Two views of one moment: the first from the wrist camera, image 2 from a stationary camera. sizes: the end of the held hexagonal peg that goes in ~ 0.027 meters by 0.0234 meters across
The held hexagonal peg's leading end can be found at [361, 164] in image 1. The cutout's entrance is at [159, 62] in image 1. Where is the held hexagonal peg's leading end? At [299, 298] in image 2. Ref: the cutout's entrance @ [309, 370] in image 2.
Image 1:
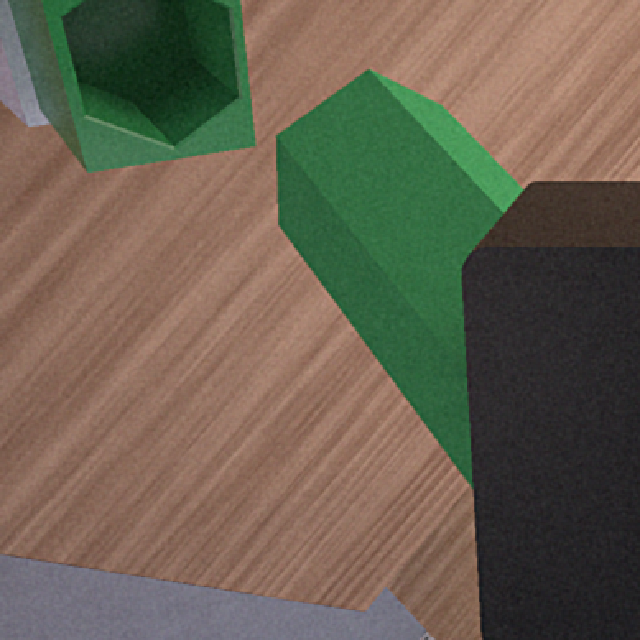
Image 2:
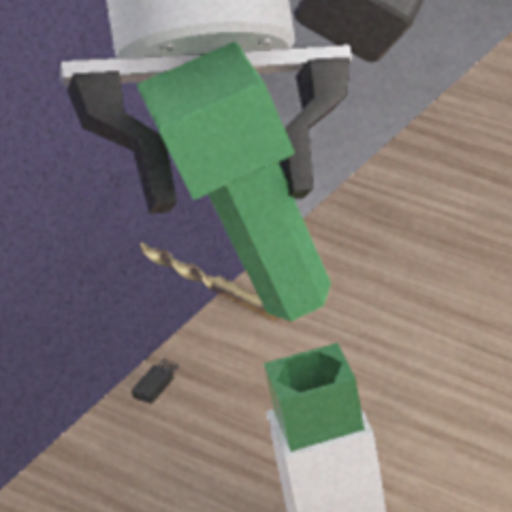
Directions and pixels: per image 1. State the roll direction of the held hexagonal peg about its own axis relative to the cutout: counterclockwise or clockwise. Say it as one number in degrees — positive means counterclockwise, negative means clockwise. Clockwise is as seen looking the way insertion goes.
+2
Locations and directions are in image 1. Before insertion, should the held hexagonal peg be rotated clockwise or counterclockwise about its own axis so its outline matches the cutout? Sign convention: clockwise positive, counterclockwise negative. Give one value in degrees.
+2
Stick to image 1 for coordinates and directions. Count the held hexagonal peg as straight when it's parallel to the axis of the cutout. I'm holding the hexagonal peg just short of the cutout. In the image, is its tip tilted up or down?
Up
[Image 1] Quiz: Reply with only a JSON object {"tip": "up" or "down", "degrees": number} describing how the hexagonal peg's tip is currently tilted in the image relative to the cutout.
{"tip": "up", "degrees": 11}
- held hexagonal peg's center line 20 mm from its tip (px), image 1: [443, 262]
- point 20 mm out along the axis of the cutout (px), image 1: [211, 110]
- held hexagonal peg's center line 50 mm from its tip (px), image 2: [250, 194]
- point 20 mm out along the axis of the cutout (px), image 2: [301, 331]
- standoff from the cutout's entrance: 42.6 mm
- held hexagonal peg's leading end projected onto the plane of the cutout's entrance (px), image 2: [316, 385]
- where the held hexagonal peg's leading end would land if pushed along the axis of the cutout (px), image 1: [227, 56]
